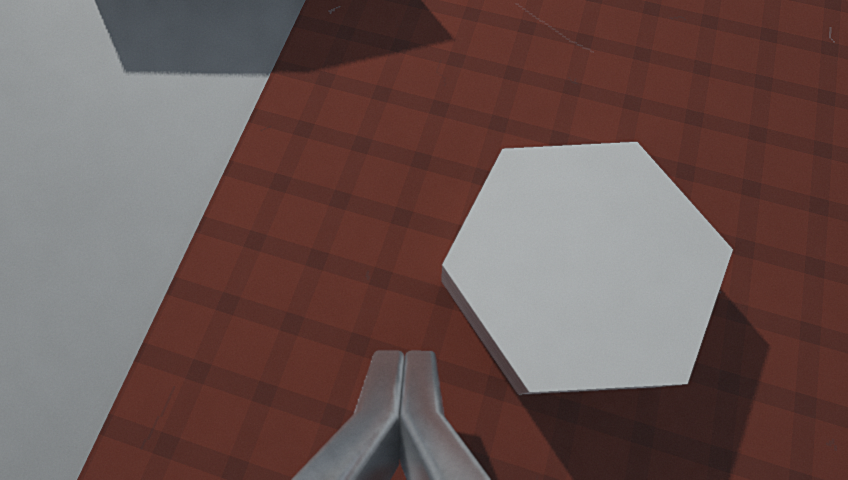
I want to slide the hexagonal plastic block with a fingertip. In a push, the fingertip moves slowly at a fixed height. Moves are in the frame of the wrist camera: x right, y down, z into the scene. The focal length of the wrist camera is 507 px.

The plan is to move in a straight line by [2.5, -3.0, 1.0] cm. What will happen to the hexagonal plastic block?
It slides, and turns clockwise by about 15° (seen from above).

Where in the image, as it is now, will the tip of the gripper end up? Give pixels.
[488, 271]

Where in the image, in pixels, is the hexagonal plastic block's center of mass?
[578, 266]

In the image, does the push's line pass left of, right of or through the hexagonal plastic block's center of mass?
Left of it

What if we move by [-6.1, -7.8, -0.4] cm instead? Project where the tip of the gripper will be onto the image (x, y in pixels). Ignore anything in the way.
[185, 100]
